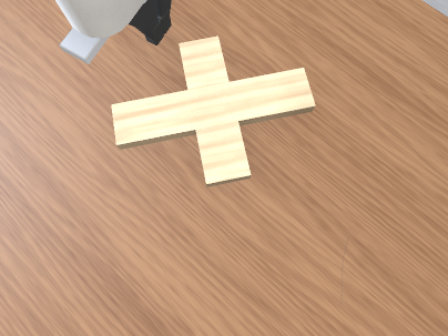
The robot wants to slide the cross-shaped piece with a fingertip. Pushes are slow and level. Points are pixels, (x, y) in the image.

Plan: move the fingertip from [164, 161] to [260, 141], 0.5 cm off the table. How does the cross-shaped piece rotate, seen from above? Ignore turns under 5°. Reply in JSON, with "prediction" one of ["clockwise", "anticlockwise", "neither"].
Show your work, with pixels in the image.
In the image, it goes mostly right.
The center of mass is at [212, 108].
The push's line passes below the center of mass.
Pushing right, below the center of mass, turns it counterclockwise.
Answer: {"prediction": "anticlockwise"}
